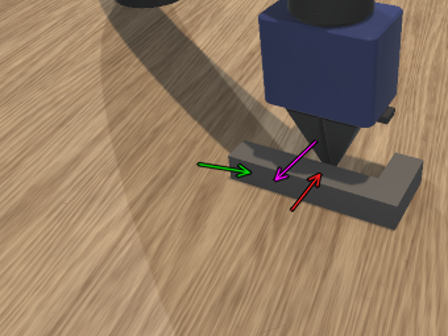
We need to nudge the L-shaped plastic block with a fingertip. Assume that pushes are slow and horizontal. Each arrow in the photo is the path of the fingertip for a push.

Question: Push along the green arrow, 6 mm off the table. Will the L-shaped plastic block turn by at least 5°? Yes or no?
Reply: No
